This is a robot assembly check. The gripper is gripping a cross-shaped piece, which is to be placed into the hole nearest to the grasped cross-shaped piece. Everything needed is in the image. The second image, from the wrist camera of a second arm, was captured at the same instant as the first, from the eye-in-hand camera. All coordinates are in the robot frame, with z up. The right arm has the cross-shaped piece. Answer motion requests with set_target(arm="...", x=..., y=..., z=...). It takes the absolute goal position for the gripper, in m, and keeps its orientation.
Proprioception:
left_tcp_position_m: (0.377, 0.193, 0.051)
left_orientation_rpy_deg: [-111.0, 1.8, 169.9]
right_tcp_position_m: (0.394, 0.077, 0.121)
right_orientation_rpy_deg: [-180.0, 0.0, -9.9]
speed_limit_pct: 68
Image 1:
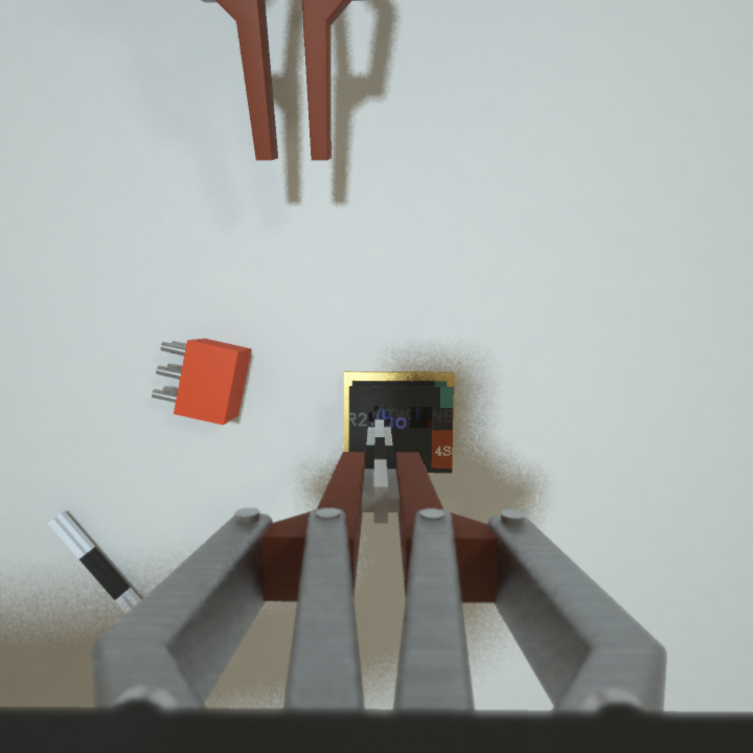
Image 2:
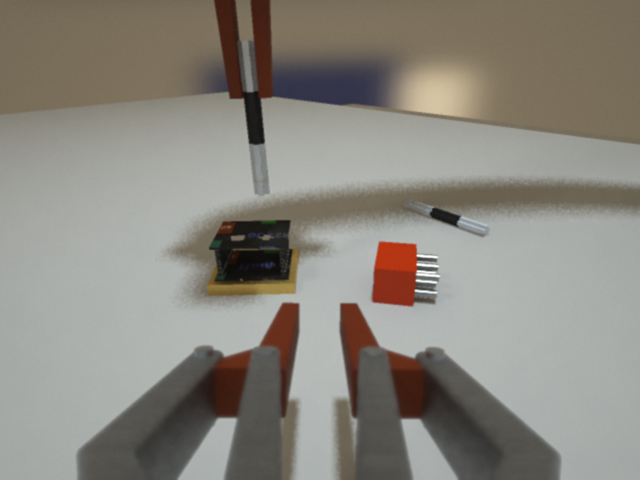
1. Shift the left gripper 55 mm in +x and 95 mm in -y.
set_target(arm="left", x=0.432, y=0.098, z=0.051)
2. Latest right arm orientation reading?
[-180.0, 0.0, -9.9]
